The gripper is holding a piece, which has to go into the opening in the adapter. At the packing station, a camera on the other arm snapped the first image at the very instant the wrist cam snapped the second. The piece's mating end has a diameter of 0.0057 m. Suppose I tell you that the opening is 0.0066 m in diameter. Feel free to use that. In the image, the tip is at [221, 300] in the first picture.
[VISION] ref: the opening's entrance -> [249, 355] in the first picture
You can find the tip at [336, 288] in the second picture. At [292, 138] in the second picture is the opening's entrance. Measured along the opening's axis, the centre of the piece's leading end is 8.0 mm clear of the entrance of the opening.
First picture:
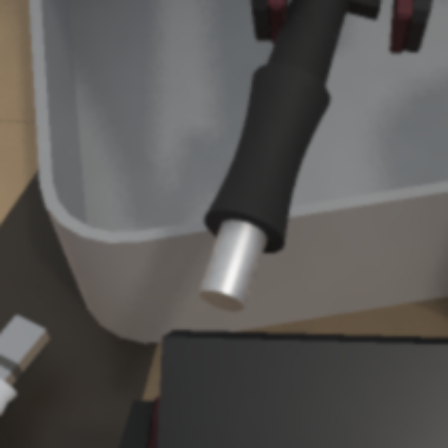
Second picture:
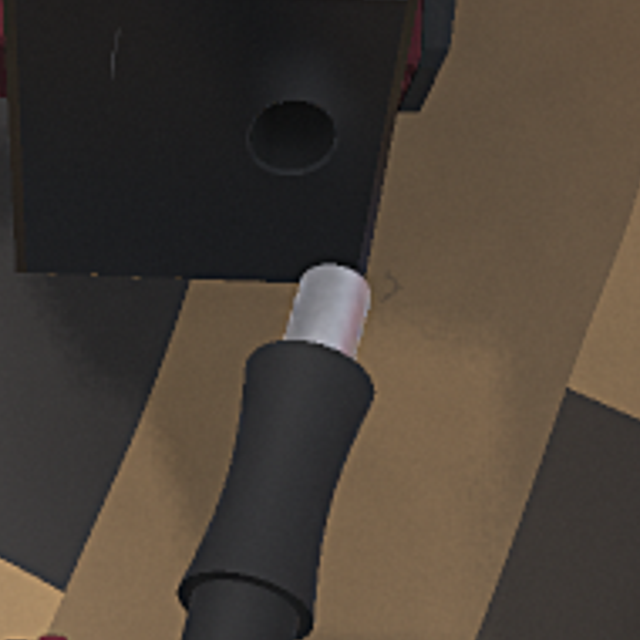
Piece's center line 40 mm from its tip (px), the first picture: [314, 19]
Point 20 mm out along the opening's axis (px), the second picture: [301, 330]
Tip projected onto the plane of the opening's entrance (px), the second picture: [331, 216]
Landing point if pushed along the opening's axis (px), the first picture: [219, 367]

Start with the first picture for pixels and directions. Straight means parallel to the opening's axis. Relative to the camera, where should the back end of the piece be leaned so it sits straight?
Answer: Toward the camera

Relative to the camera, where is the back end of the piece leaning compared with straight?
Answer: Away from the camera

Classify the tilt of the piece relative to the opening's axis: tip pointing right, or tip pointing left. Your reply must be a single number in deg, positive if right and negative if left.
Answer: -15

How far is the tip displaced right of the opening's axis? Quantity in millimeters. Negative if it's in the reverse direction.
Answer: -3.5

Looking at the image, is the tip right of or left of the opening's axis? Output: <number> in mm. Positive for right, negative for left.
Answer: -3.5

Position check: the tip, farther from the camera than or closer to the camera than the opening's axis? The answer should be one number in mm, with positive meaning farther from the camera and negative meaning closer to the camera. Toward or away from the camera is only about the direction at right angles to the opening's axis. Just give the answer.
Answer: 7.8

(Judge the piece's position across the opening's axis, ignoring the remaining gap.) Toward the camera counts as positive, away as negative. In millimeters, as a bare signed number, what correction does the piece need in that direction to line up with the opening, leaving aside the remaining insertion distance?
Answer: 7.8
